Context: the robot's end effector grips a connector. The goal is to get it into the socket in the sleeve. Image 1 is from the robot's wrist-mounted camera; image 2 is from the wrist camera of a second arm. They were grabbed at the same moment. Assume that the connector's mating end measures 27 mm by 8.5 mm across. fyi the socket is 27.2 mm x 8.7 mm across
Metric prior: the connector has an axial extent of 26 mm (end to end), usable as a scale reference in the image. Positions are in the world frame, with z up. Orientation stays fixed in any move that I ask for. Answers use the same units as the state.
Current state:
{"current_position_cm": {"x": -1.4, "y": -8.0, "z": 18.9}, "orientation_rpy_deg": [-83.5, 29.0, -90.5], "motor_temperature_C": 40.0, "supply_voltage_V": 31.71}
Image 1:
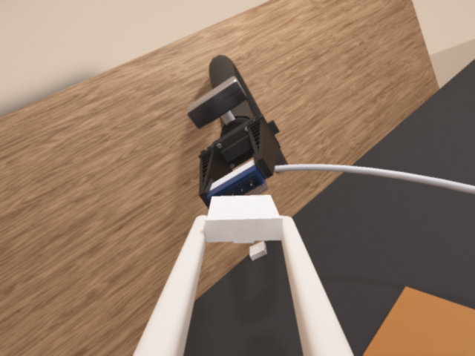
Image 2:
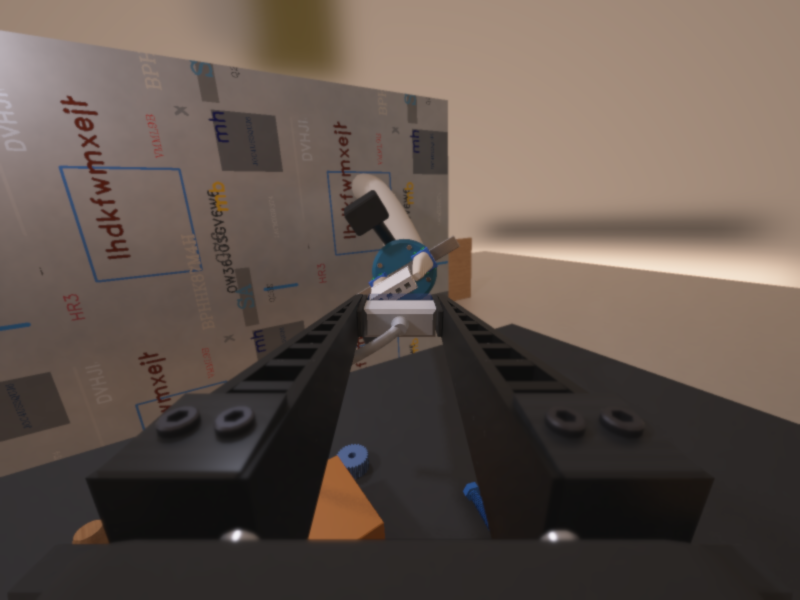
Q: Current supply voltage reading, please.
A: 31.71 V
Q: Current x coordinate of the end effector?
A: -1.4
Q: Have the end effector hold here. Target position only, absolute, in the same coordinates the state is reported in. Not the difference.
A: {"x": -1.4, "y": -8.0, "z": 18.9}
